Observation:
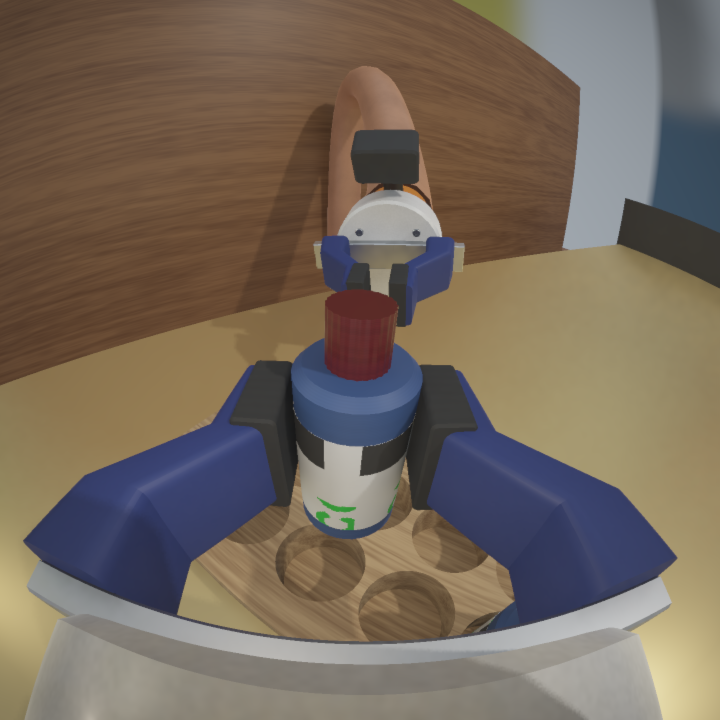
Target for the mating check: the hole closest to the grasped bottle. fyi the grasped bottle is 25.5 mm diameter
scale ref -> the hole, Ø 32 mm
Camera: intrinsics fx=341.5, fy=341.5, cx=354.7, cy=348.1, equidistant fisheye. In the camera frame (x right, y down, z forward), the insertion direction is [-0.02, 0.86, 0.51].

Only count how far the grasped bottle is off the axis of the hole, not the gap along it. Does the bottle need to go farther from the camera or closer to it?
Closer to the camera, by 3.7 mm.
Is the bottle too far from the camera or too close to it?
Too far from the camera, by 3.7 mm.
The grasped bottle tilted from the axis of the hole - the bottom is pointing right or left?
left
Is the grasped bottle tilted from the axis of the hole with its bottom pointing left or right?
left
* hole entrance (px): [320, 560]
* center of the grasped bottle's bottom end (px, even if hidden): [347, 503]
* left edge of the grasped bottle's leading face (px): [310, 504]
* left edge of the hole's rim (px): [275, 561]
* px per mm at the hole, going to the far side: 2.4
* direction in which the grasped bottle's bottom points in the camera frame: [-0.05, 0.85, 0.53]
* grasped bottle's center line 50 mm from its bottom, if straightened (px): [349, 356]
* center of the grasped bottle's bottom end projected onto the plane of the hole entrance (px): [347, 550]
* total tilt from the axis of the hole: 2 degrees
